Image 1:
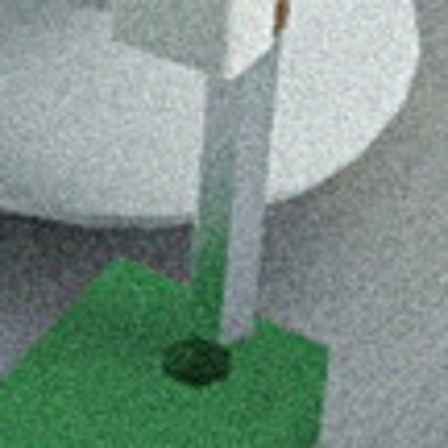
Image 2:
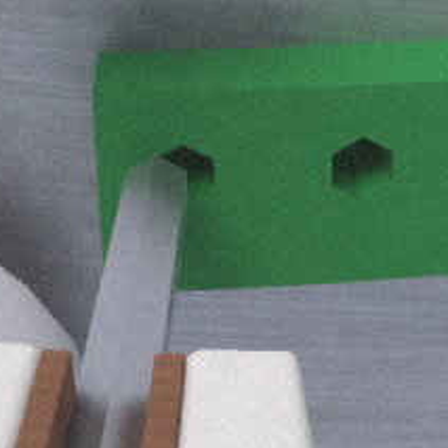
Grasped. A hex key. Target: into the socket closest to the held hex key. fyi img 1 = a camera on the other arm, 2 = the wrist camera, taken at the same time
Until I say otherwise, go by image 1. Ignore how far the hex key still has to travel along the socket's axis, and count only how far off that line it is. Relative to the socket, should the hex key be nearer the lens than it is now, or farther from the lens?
Nearer
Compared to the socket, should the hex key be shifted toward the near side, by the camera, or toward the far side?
Toward the near side, 2 mm.
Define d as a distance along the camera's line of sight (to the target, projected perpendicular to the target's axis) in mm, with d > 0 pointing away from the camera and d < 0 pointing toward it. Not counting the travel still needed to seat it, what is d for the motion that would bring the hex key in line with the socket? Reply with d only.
-2
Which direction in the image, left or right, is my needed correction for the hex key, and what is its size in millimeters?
Left, 2 mm
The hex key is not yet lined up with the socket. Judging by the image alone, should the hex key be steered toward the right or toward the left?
Toward the left
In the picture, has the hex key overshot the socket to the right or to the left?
It has overshot to the right.
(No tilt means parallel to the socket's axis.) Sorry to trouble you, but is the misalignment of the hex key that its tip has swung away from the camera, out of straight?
No
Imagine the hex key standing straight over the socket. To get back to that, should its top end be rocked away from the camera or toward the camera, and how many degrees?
Toward the camera, 6 degrees.
